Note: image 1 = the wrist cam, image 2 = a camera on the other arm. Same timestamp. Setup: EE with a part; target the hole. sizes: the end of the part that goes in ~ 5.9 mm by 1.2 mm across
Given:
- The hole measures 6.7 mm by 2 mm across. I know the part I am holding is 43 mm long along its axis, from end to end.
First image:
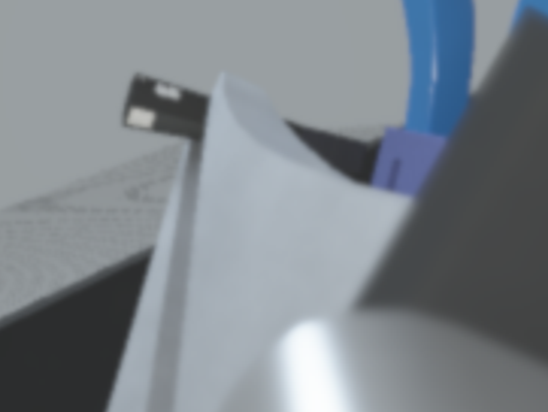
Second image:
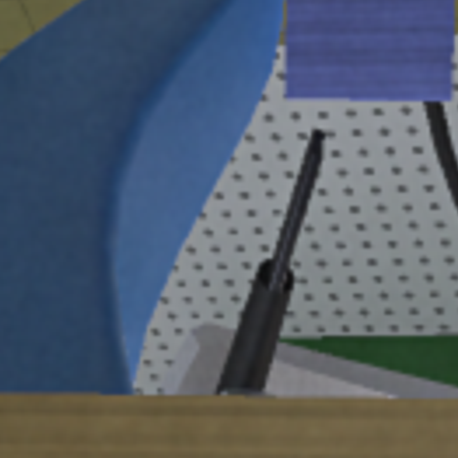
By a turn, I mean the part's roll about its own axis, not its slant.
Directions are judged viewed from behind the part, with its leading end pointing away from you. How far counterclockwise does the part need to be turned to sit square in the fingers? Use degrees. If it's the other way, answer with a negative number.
-21

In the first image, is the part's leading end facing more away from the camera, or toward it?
away

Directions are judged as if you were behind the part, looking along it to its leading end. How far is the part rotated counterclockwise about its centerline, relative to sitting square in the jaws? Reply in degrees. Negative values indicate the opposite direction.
+21

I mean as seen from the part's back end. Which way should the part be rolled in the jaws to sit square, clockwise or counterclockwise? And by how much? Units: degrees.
clockwise, 21°
